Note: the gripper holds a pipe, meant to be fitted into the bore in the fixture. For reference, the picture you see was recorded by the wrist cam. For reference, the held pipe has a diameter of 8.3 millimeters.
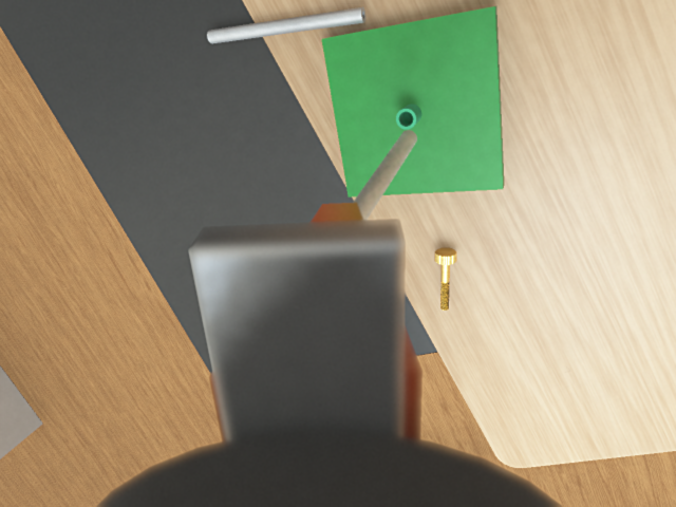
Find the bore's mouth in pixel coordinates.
(406, 119)
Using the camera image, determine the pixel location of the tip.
(408, 138)
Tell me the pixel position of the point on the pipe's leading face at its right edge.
(417, 138)
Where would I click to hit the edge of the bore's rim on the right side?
(413, 119)
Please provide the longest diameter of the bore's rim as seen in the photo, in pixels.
15
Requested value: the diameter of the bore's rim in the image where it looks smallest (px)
14
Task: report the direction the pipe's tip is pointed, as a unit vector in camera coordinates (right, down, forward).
[0.36, -0.55, 0.75]
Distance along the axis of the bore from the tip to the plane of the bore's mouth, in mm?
42.1 mm
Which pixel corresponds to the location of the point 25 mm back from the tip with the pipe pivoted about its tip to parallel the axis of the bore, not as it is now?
(395, 151)
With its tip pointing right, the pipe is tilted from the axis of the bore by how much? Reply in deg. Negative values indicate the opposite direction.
1
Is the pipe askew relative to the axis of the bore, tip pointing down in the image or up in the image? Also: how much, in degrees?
9° up
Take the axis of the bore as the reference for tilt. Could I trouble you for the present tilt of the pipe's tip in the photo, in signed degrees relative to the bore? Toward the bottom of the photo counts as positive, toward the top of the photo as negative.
-9°
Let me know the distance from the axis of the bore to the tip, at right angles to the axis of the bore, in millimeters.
12.1
